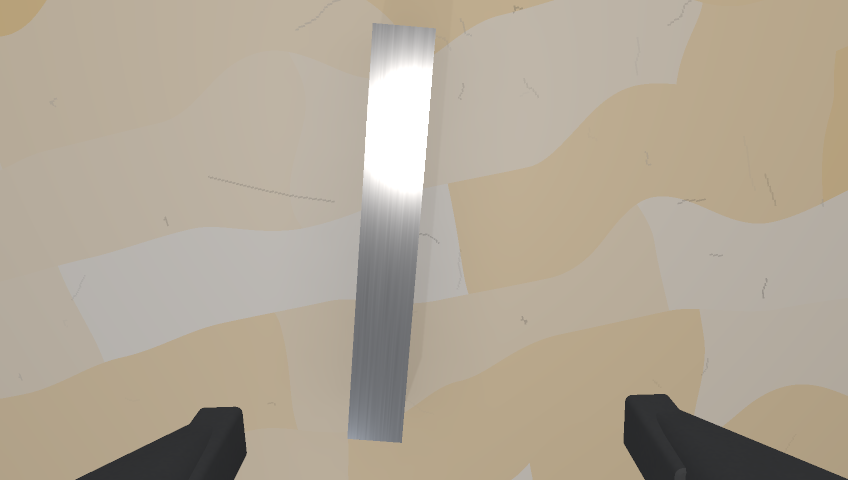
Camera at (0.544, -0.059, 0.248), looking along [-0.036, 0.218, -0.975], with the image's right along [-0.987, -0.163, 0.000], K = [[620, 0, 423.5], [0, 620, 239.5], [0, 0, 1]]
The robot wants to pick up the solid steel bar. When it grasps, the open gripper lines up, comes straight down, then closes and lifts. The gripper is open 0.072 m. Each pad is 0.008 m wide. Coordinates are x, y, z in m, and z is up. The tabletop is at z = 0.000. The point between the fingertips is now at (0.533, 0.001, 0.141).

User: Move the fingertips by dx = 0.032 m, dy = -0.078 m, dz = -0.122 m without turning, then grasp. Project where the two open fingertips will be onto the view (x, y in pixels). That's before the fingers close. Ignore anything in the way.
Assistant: (274, 39) and (478, 32)

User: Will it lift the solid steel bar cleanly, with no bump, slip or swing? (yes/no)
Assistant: no
